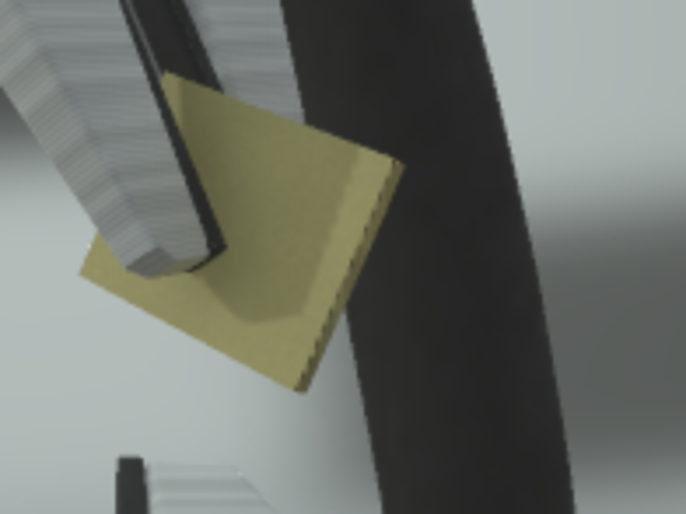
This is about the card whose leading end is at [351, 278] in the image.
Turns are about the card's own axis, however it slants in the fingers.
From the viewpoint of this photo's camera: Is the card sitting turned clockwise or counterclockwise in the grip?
clockwise

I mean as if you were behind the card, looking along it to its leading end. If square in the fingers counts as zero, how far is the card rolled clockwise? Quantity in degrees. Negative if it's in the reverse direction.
-19.6

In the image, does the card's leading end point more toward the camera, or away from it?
toward
